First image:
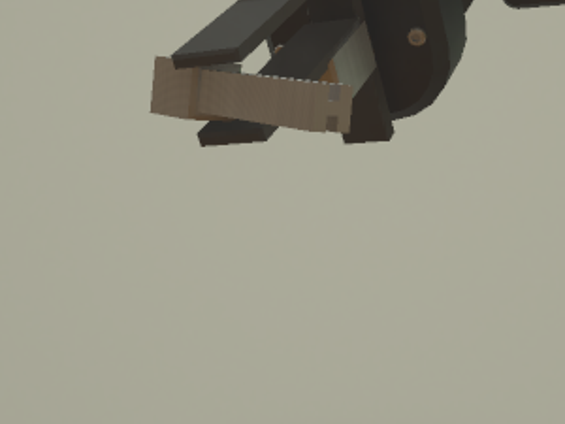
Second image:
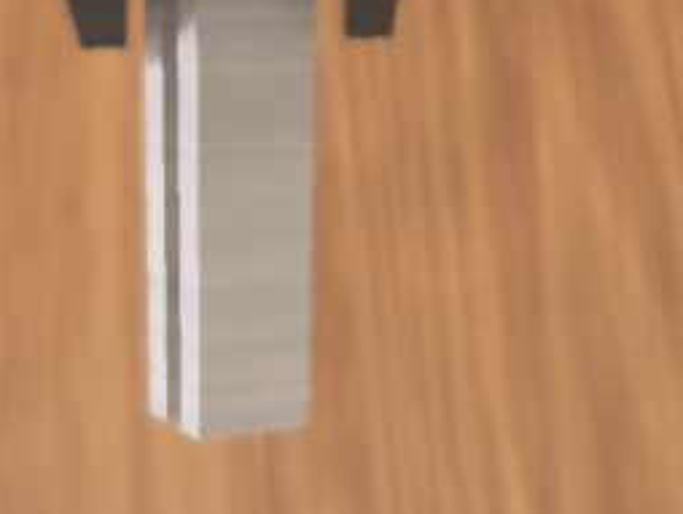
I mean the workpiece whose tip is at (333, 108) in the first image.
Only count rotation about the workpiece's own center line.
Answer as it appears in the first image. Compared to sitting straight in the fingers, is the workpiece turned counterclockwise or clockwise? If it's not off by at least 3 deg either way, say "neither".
Clockwise
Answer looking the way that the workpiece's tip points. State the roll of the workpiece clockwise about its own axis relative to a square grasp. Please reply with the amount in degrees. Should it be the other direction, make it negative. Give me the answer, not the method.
-28
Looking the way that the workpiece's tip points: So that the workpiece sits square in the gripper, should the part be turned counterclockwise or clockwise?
Clockwise
